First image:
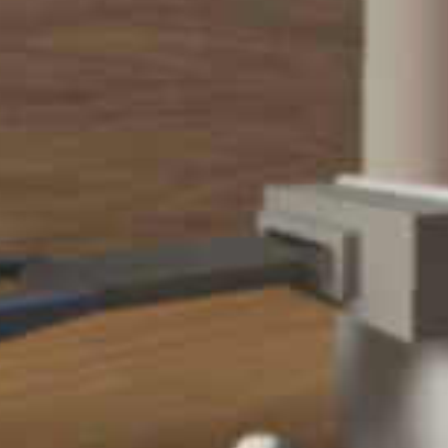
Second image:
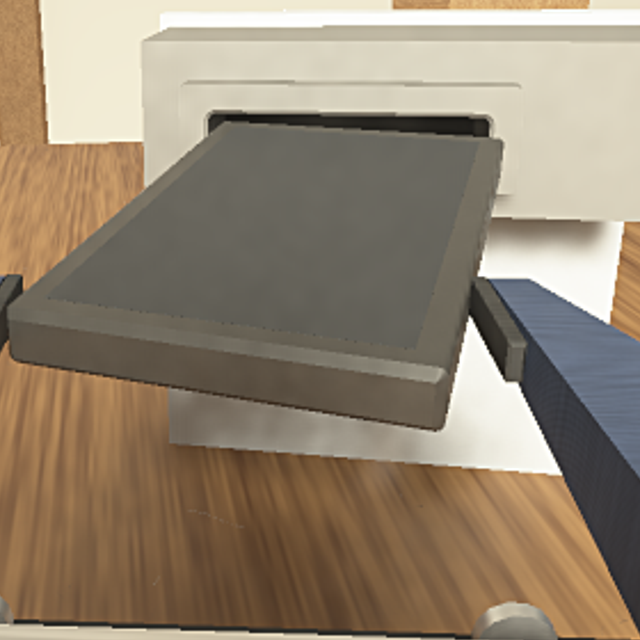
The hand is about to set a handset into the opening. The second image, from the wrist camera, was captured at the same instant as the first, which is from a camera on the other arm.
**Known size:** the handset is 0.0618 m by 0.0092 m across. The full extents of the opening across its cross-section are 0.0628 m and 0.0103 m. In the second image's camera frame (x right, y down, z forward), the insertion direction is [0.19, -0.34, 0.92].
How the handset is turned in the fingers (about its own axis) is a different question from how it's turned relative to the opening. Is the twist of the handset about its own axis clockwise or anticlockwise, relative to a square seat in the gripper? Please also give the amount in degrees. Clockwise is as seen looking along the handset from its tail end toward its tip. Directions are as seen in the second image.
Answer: 1 degree anticlockwise
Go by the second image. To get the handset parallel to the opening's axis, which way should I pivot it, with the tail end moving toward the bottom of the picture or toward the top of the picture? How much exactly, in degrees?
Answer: 5 degrees up
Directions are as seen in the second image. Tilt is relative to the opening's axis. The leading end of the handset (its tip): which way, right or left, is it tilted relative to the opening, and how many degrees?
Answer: Right, 10°
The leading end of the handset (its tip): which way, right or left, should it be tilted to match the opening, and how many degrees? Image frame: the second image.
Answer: Left, 10°
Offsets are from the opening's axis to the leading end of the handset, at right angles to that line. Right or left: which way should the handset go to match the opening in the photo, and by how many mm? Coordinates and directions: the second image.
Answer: Left, 2.6 mm
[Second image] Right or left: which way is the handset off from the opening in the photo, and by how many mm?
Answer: Right, 2.6 mm
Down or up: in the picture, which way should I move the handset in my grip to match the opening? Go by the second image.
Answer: up
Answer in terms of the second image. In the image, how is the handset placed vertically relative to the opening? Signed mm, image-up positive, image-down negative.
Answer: -0.8 mm
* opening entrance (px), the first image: [296, 250]
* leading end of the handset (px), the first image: [285, 254]
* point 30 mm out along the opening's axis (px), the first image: [221, 256]
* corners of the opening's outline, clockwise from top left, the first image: [265, 227], [334, 249], [333, 278], [265, 251]
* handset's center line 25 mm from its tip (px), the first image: [219, 263]
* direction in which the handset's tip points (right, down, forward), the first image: [0.94, -0.13, 0.32]
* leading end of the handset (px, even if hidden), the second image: [355, 147]
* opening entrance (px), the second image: [344, 138]
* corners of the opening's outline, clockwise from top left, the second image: [207, 113], [491, 118], [486, 164], [207, 157]
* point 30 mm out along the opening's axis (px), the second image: [341, 169]
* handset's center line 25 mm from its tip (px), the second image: [331, 184]
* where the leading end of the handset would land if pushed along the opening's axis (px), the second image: [356, 142]
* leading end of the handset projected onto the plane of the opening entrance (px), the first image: [299, 253]
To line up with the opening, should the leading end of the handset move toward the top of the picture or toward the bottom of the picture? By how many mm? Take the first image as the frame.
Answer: 1.3 mm up
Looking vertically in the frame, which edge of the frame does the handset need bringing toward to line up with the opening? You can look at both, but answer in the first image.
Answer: The top edge
